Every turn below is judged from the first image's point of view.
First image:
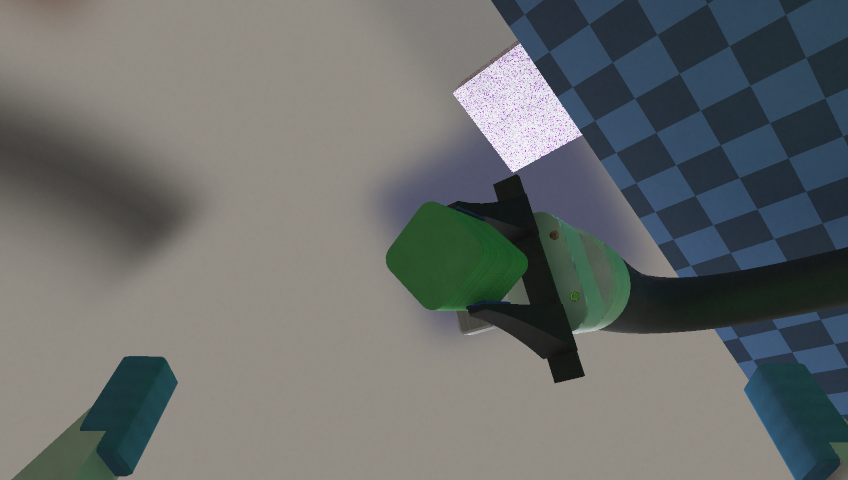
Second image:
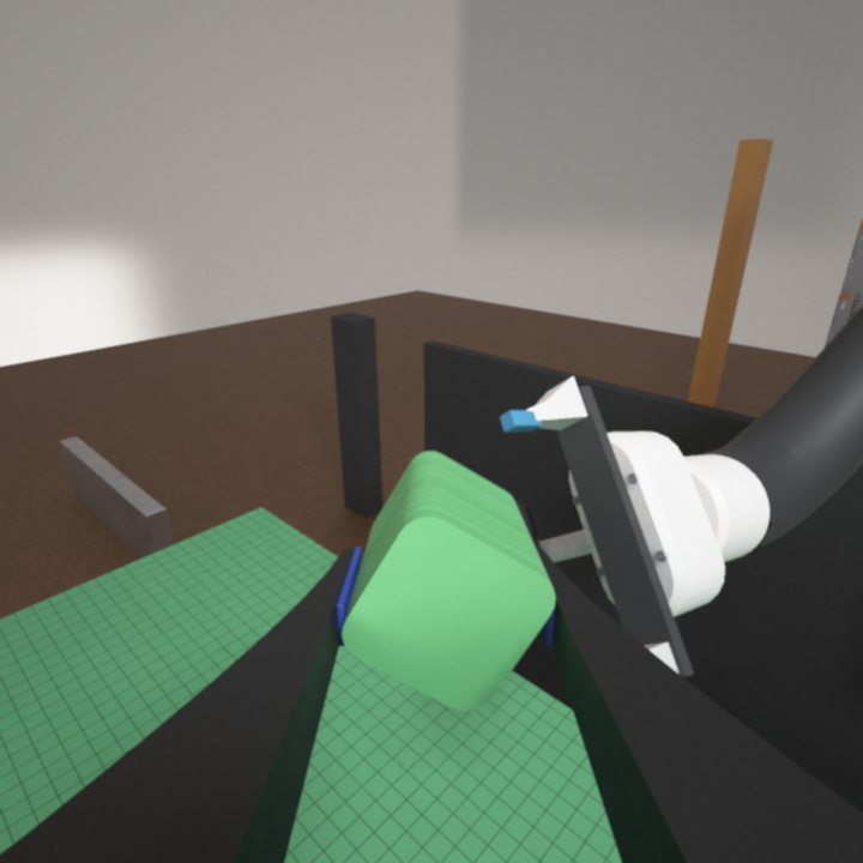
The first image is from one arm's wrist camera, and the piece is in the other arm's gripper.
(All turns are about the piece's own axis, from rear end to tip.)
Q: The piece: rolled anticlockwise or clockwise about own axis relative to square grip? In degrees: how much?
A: 31 degrees anticlockwise
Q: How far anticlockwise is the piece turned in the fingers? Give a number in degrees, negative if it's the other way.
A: 31
